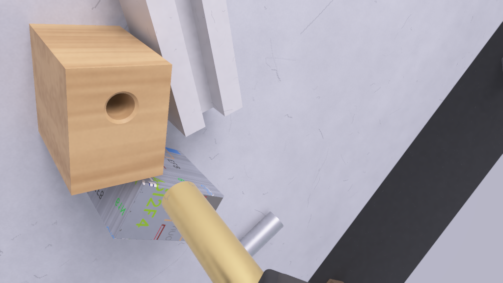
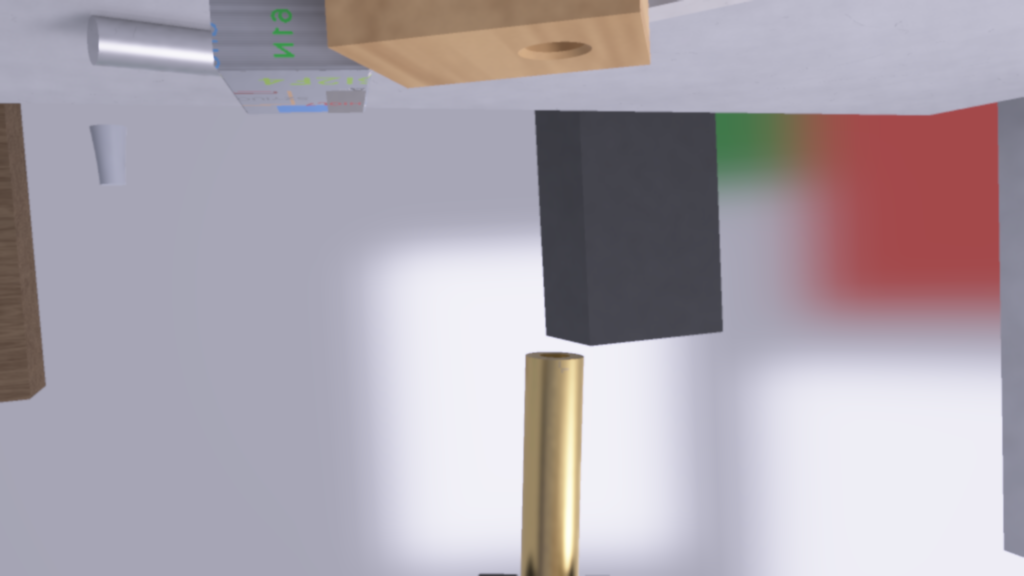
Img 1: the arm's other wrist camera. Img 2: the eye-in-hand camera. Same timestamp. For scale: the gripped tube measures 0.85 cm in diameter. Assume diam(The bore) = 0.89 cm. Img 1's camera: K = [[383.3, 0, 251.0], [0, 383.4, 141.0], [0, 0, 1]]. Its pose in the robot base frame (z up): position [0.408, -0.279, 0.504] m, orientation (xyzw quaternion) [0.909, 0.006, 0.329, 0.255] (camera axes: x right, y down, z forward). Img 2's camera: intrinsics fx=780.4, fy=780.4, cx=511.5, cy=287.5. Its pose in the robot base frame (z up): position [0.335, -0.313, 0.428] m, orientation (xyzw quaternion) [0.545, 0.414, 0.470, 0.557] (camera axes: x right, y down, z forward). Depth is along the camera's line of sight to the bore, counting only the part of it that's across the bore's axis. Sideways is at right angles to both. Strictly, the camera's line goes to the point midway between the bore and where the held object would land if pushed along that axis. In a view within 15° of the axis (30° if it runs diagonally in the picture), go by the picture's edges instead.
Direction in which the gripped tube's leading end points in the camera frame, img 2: [0.02, -1.00, -0.06]
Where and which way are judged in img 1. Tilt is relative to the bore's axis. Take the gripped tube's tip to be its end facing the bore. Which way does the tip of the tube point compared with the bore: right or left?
Right
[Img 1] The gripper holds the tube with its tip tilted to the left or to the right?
The tip is tilted to the right.
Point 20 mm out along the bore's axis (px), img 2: (561, 190)
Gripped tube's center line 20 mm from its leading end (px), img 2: (551, 492)
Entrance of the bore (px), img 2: (555, 51)
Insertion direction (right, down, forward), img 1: [-0.59, -0.47, 0.65]
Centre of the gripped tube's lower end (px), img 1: (179, 196)
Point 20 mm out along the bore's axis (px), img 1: (149, 138)
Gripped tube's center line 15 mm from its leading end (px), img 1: (213, 243)
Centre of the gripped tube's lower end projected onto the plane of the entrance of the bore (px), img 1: (110, 114)
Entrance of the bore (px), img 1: (121, 107)
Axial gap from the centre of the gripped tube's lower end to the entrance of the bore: 43.6 mm
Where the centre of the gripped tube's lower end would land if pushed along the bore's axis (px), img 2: (539, 46)
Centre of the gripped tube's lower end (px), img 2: (554, 355)
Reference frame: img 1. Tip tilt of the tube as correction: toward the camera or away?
As correction, the tip should be tilted 3° away from the camera.
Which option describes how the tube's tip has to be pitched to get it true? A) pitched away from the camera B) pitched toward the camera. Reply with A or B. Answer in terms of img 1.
A
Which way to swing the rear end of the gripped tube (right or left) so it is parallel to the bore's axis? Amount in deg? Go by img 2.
4° right
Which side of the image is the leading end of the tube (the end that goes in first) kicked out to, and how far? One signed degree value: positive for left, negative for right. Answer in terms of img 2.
-4°
